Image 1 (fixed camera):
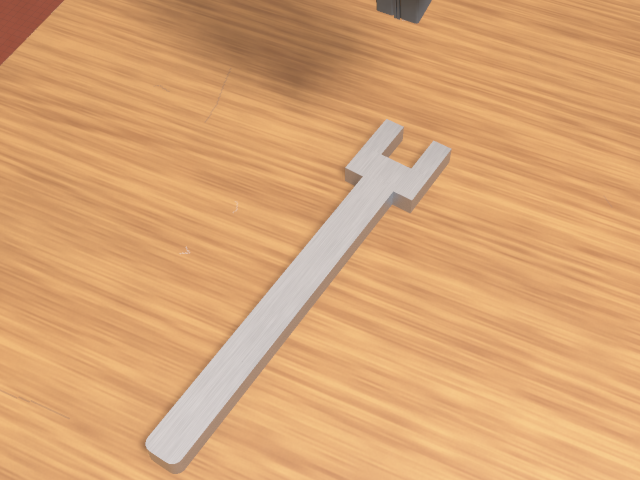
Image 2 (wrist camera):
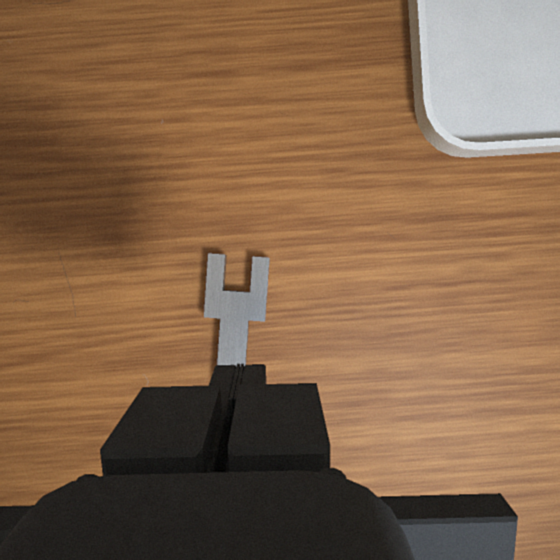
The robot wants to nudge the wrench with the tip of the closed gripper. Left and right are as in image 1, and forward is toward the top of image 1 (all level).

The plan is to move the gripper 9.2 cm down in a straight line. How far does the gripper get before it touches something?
All the way
